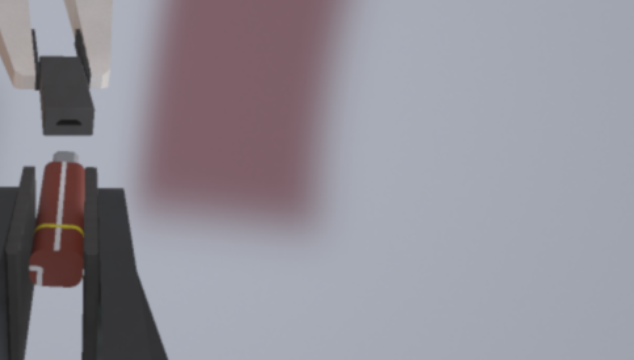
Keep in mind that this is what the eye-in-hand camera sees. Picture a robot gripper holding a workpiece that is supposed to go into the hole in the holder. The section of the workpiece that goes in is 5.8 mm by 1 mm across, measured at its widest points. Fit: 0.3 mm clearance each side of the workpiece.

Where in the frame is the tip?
[66, 153]

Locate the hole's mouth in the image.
[68, 122]

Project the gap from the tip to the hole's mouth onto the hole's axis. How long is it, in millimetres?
12.0 mm

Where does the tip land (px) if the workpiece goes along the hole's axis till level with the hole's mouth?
[62, 128]

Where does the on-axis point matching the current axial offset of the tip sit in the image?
[73, 146]

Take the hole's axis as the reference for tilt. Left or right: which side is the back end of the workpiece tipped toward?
Left

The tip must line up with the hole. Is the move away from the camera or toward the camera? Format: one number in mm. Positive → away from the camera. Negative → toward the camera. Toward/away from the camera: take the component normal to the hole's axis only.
-1.3

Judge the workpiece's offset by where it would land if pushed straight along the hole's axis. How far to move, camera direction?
1.3 mm toward the camera.
